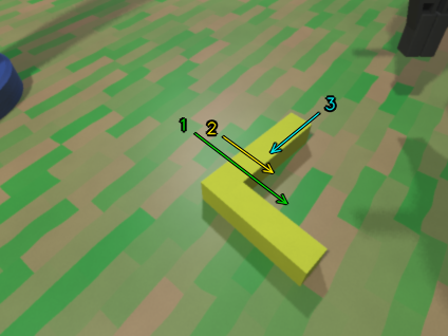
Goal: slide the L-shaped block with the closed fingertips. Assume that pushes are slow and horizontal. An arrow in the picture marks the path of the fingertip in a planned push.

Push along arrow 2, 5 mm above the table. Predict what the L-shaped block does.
It slides, and turns clockwise by about 25° (seen from above).
